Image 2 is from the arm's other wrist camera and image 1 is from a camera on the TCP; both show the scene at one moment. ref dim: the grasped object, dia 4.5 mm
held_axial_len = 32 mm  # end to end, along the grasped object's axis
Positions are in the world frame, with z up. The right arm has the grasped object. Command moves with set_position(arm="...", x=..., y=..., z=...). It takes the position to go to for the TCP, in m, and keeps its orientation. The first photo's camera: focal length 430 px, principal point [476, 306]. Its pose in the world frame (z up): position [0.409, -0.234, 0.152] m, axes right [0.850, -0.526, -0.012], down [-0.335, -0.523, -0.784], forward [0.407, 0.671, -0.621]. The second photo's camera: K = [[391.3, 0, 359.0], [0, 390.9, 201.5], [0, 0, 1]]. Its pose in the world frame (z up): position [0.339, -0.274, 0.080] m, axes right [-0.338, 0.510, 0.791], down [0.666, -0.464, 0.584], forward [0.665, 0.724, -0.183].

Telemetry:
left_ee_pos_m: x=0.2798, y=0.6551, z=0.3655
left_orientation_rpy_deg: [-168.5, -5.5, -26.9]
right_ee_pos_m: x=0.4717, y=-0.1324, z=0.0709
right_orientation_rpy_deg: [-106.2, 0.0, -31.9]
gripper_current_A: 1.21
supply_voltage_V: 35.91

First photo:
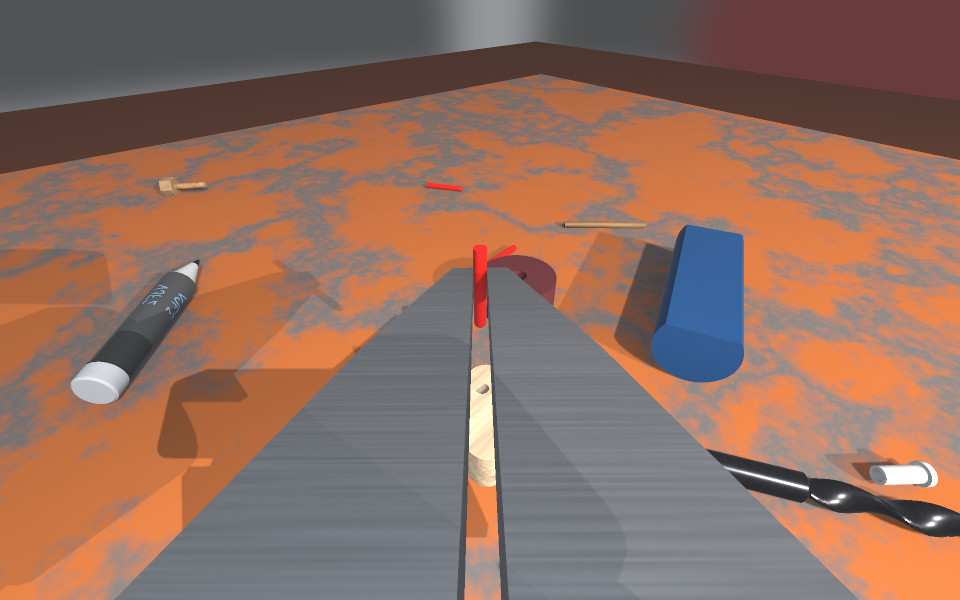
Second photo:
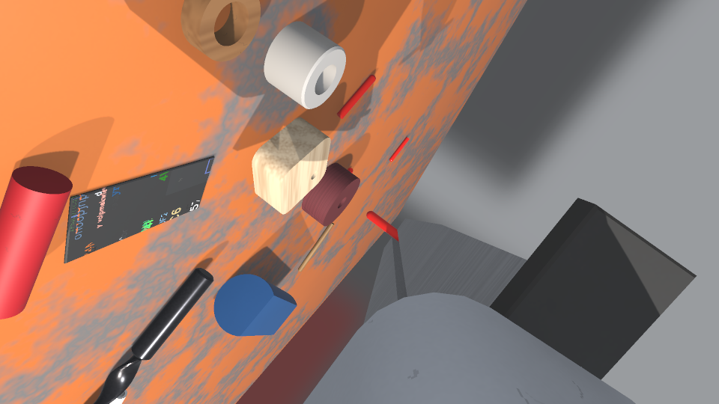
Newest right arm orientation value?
[-106.2, 0.0, -31.9]

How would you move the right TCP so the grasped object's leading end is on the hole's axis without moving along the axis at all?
set_position(arm="right", x=0.4721, y=-0.1327, z=0.0709)
